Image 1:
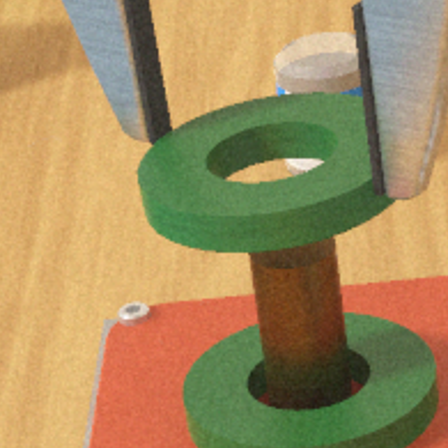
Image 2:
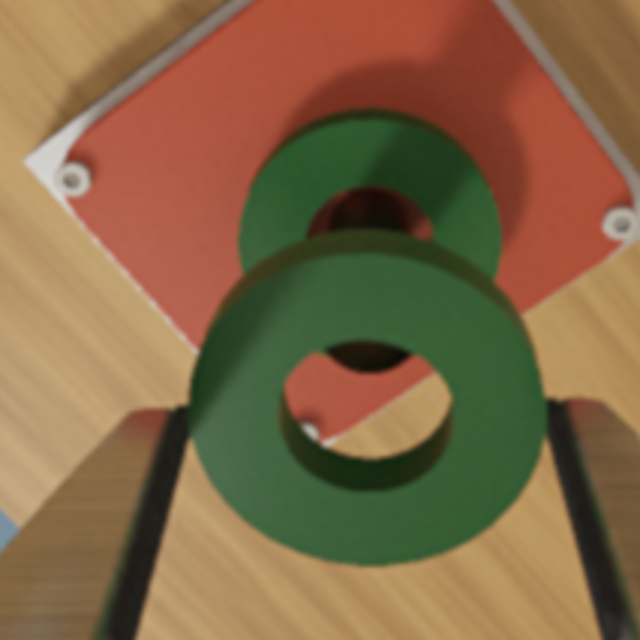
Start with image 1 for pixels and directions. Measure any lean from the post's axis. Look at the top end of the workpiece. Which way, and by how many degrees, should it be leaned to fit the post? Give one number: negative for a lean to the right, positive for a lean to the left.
-2°
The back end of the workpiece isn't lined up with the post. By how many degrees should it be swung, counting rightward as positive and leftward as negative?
+2°
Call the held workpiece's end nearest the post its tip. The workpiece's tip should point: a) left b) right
a
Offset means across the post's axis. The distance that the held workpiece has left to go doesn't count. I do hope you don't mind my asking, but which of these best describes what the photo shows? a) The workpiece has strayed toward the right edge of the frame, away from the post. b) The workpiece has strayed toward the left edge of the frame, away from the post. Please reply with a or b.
b
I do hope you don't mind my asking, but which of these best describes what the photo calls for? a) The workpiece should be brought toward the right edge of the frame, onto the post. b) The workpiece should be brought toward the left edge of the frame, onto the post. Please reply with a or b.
a
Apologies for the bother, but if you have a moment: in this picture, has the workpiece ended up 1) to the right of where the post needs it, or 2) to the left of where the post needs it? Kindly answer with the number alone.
2
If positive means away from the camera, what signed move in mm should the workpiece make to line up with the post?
+1 mm
